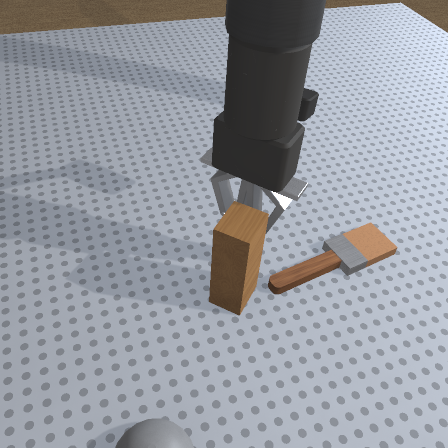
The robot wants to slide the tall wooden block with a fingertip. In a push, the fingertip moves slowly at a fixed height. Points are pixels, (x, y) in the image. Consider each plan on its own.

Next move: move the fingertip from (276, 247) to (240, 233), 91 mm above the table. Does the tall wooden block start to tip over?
Yes

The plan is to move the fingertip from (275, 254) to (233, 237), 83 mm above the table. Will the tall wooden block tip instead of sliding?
Yes
